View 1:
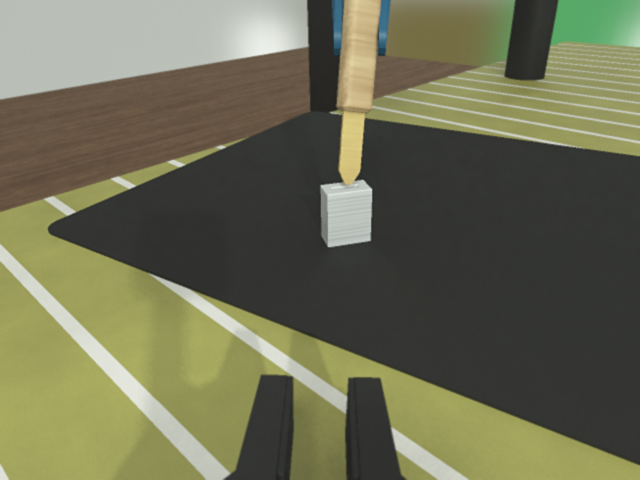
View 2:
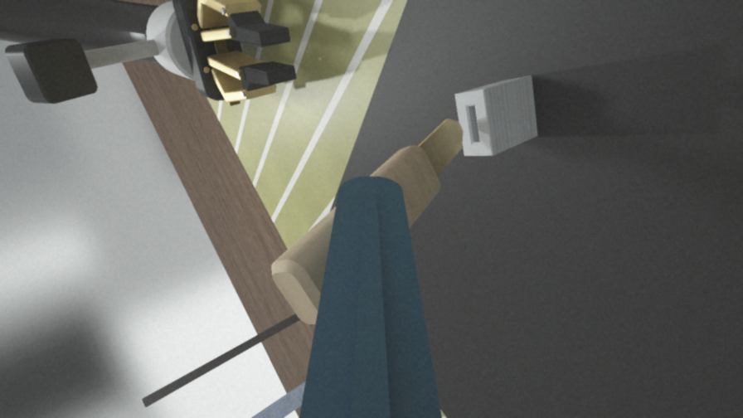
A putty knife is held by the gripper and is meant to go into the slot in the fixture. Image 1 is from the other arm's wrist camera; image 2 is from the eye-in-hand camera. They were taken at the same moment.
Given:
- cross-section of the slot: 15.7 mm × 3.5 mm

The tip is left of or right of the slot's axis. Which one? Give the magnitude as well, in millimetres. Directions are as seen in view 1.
right, 1.2 mm
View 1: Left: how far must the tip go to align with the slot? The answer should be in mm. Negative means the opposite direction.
1.2
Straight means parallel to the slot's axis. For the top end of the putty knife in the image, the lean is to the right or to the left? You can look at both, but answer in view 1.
right
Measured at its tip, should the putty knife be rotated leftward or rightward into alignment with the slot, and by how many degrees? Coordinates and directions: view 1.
Rightward, 4°
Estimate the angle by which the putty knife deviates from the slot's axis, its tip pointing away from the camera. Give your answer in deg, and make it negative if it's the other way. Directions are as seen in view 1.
-20
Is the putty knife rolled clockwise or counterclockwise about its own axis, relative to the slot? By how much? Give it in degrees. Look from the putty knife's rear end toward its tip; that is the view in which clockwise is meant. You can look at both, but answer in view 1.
counterclockwise, 10°
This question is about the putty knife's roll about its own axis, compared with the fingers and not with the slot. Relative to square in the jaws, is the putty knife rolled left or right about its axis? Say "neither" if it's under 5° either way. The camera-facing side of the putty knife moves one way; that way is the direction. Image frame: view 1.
right
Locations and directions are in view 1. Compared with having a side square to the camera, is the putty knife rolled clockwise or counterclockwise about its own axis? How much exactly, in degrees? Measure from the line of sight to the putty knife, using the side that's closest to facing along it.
counterclockwise, 29°
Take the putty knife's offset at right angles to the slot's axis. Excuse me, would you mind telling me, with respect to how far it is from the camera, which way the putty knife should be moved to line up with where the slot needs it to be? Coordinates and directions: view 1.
Farther from the camera
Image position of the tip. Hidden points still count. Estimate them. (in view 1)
(348, 184)
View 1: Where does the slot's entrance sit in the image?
(346, 187)
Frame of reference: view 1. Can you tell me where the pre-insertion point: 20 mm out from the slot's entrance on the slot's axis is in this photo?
(346, 155)
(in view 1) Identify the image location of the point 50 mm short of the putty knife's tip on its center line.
(355, 96)
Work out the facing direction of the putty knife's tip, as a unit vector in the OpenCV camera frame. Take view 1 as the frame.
[-0.07, 0.98, 0.17]
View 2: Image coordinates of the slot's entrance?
(473, 124)
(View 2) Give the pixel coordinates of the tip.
(460, 126)
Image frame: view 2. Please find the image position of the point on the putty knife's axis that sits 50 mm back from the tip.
(409, 180)
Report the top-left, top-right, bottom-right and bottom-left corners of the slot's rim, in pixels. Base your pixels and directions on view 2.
(467, 106), (473, 105), (478, 142), (472, 142)
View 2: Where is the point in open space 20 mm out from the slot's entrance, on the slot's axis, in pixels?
(441, 136)
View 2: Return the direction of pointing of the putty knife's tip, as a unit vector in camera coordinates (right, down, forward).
[0.51, -0.51, 0.69]
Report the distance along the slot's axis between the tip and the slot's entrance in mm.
3.3 mm
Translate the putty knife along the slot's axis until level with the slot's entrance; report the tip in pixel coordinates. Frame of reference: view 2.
(465, 125)
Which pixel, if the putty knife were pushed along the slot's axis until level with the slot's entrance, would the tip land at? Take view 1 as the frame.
(348, 189)
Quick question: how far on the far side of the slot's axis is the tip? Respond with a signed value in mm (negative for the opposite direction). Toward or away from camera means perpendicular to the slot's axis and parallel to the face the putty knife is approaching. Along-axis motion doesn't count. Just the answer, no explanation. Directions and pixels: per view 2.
4.0
